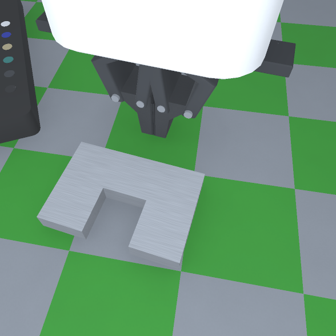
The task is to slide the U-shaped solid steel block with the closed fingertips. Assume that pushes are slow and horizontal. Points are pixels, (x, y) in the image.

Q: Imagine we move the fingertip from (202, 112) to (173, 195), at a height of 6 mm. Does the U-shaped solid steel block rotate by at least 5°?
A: Yes

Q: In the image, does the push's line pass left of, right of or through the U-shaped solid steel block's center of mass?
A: Right of it

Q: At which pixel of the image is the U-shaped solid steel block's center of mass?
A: (126, 195)

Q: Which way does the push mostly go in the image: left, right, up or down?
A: down
